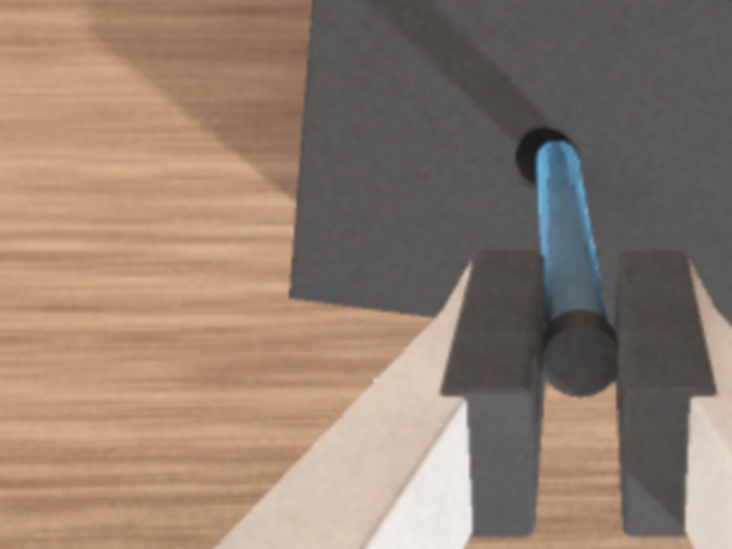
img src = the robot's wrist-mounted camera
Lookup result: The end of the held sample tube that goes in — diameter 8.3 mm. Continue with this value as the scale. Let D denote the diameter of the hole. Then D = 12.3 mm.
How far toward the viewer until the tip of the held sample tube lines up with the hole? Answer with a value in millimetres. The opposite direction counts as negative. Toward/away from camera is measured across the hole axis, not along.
-0.7
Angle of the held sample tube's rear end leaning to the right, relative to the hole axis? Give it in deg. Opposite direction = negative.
0
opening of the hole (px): (545, 158)
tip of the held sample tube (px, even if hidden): (556, 160)
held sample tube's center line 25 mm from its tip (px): (561, 199)
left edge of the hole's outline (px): (515, 162)
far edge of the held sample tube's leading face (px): (559, 178)
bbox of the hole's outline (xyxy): [515, 128, 575, 187]
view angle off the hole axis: 16°
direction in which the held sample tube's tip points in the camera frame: [-0.06, -0.41, 0.91]
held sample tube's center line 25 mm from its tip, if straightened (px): (562, 199)
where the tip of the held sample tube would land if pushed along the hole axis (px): (555, 153)
